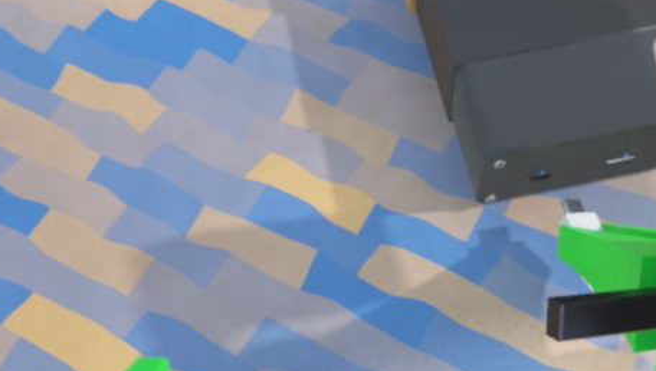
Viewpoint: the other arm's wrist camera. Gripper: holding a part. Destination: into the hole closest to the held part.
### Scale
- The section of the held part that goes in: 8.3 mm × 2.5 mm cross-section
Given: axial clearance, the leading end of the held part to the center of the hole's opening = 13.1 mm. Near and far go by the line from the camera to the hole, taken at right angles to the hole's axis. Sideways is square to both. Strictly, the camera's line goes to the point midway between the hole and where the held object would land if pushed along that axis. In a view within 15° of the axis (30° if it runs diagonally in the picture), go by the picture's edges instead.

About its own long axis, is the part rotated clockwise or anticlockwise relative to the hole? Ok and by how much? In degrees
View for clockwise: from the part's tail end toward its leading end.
Hard to tell from this view: somewhere between 43° clockwise and 13° clockwise. A closer look or another angle would help.

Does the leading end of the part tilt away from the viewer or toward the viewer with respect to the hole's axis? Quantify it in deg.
away, 5°

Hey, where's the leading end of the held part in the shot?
[569, 200]

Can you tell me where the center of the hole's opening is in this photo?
[539, 178]

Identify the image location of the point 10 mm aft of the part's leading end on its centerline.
[579, 223]

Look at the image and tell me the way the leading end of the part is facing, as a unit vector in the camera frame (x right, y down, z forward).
[-0.23, -0.84, 0.50]

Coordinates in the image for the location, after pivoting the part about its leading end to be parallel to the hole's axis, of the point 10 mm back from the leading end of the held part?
[578, 224]

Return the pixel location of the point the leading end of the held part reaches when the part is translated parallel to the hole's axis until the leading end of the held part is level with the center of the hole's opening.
[558, 170]

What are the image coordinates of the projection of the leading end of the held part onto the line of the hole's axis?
[549, 208]
